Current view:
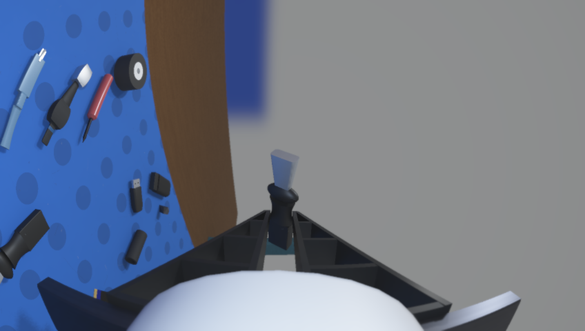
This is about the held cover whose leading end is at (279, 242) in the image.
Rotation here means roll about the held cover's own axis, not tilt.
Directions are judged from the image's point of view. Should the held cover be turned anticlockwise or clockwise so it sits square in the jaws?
anticlockwise
